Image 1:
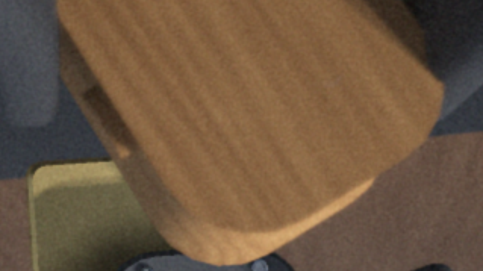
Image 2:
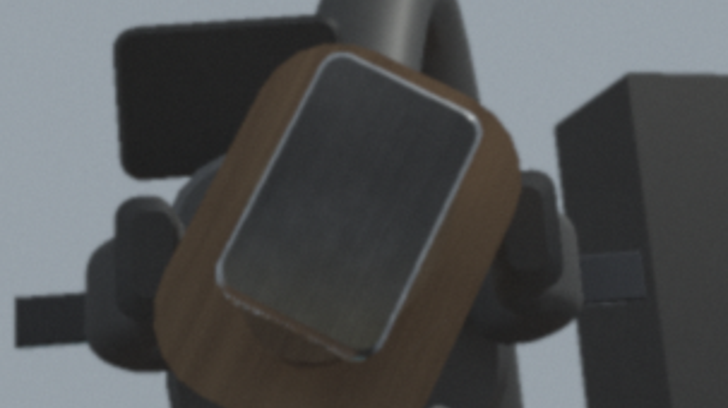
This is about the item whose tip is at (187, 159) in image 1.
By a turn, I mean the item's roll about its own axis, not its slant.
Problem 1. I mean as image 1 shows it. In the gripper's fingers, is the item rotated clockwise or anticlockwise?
anticlockwise

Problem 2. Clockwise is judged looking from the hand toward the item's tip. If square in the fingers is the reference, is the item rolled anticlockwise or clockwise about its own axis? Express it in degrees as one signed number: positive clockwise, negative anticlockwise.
-30

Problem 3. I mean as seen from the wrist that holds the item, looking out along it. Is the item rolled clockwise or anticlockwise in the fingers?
anticlockwise

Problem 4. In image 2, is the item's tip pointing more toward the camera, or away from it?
toward

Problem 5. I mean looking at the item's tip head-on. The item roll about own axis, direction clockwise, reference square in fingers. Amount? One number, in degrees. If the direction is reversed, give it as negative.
30
